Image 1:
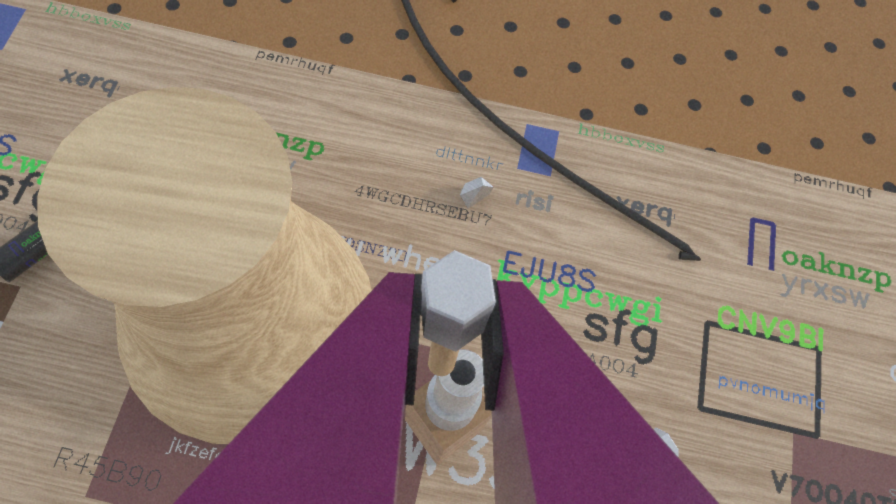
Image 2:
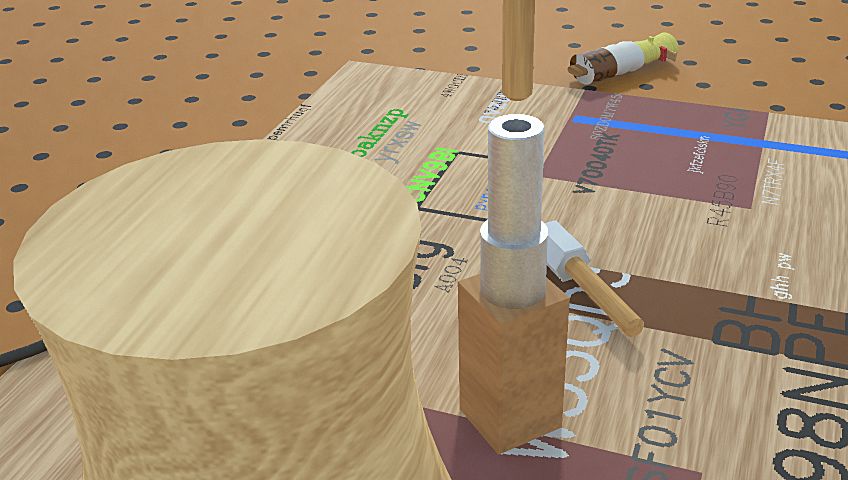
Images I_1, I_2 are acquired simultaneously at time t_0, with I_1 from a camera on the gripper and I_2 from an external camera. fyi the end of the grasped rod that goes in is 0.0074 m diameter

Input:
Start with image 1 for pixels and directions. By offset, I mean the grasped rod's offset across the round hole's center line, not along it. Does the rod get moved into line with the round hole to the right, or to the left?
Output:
right

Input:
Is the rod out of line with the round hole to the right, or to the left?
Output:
left

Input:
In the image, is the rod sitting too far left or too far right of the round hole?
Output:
Left
